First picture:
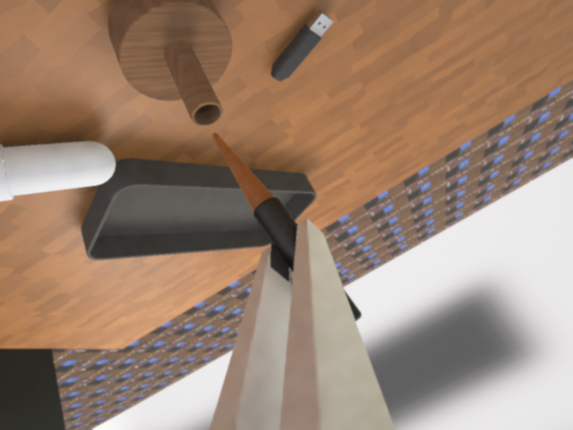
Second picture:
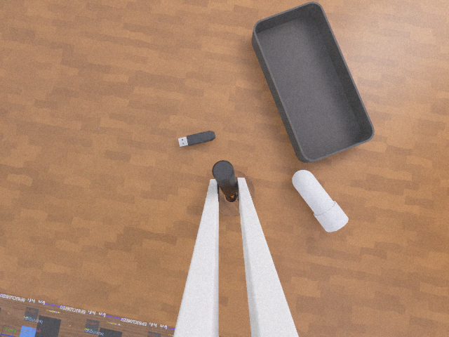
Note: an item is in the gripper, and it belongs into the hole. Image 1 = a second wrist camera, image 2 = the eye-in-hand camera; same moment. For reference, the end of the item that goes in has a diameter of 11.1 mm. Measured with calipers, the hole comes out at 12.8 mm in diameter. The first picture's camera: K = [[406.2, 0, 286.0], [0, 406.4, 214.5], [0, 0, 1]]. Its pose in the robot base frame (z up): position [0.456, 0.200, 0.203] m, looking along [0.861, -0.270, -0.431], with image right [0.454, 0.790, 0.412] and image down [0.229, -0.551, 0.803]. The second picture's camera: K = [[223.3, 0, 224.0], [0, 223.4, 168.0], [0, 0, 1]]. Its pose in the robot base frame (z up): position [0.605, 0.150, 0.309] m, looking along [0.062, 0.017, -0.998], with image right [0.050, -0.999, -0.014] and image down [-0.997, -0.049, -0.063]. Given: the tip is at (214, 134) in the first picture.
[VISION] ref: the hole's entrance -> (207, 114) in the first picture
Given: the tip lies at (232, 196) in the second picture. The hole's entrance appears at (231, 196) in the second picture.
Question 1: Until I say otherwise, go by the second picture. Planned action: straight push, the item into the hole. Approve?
Not yet. Swing the item's back end 4.4 degrees right and 12.2 degrees down in the image, pivoting on its tip. Move the item 1.1 mm left. Then guide it straight in.
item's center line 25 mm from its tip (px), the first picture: (244, 176)
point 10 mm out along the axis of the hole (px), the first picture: (214, 130)
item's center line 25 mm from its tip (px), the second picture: (230, 192)
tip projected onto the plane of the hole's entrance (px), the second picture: (232, 195)
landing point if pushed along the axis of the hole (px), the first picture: (206, 116)
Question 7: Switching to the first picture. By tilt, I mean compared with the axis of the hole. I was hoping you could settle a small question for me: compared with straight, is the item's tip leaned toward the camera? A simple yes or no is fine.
Yes
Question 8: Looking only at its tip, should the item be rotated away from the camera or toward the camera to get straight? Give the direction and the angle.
Away from the camera, 9.3°
